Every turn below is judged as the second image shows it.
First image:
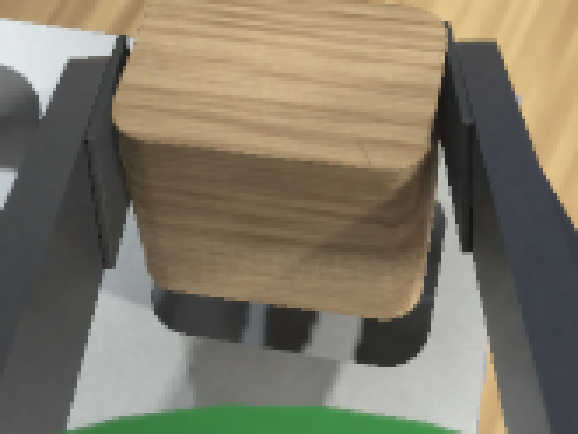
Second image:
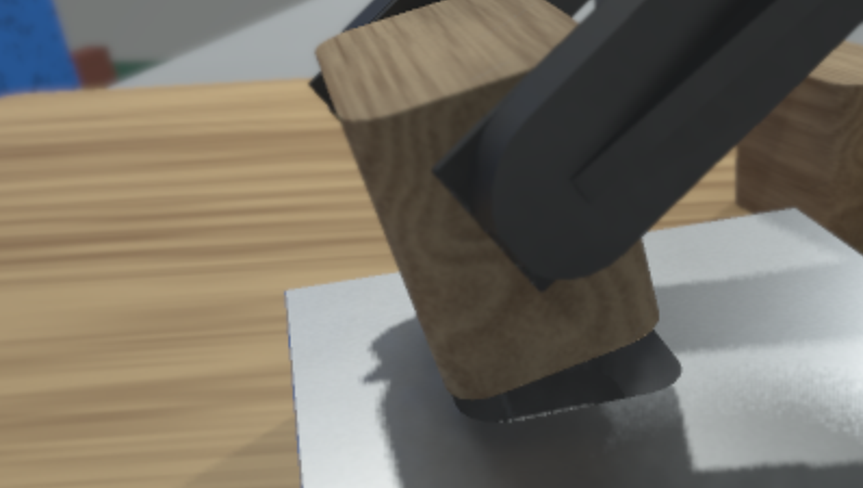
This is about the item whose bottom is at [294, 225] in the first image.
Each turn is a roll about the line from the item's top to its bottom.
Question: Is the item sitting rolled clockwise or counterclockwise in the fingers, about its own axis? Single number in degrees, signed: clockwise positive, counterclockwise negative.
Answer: 11.5
